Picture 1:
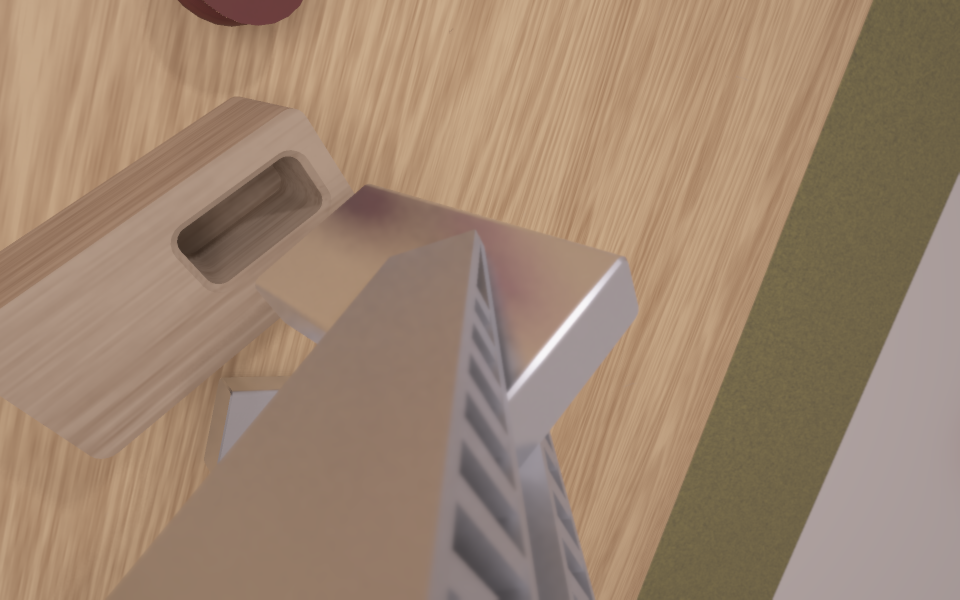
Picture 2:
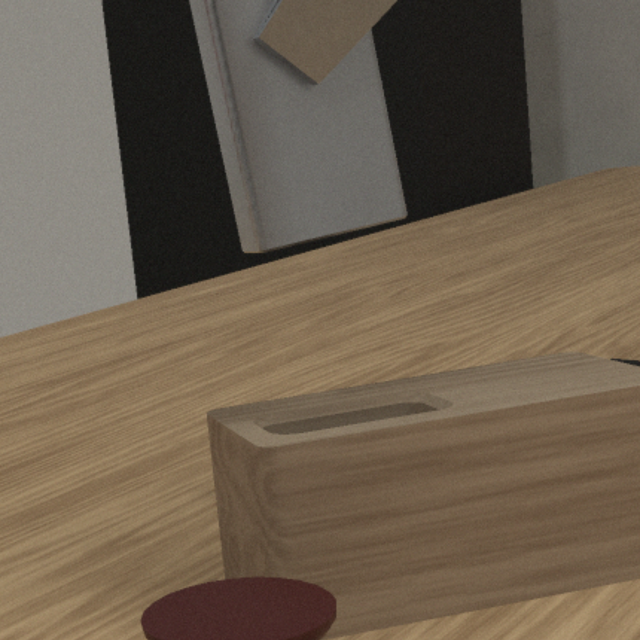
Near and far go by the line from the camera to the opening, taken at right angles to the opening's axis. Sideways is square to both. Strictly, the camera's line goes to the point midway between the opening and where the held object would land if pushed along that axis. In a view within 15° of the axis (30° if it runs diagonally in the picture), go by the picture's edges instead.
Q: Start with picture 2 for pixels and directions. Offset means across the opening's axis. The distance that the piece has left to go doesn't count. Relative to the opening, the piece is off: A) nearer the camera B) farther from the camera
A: A
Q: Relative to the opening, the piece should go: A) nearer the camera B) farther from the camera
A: B
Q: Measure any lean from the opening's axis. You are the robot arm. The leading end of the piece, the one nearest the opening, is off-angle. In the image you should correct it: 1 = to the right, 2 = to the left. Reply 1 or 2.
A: 2
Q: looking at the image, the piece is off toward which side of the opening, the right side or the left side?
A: the left side
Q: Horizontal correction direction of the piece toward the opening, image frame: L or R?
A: R
